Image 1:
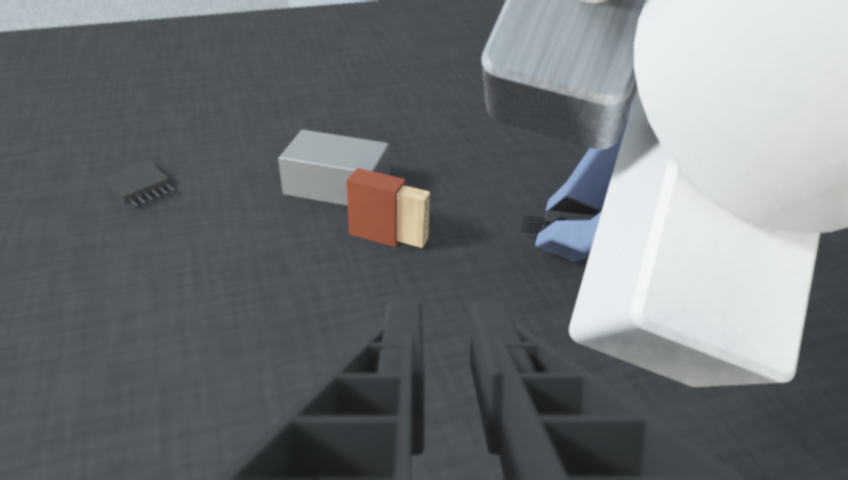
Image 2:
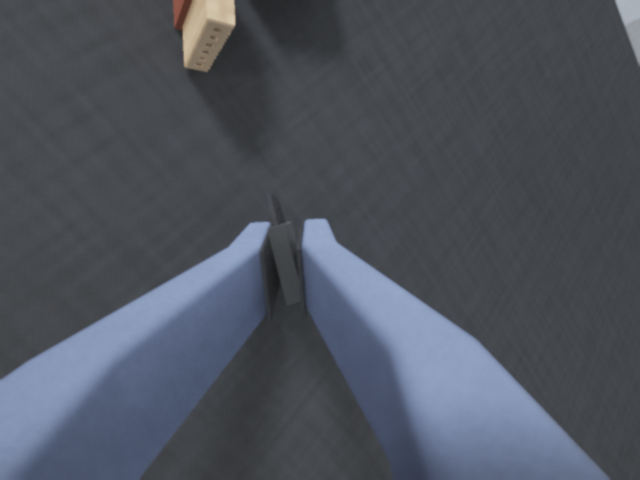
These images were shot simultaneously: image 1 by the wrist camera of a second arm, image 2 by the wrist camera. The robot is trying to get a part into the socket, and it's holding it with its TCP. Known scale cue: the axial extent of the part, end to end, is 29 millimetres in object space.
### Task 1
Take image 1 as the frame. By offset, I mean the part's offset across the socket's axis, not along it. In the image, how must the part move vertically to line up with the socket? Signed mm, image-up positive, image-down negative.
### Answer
-8.8 mm

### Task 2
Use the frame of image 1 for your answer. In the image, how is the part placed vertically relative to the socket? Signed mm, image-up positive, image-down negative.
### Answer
+8.8 mm

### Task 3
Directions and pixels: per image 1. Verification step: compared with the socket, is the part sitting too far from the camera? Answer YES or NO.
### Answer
YES

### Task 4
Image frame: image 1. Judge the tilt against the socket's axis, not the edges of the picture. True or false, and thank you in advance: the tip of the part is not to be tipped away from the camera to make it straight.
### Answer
False

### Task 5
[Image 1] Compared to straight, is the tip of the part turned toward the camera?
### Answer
Yes

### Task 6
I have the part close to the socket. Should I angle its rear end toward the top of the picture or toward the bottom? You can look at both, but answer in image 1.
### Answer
Bottom
